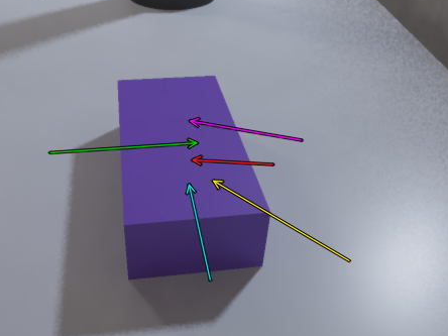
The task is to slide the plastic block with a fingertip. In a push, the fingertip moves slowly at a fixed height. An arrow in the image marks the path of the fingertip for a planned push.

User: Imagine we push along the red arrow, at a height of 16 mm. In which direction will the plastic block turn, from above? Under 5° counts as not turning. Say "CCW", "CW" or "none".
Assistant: none
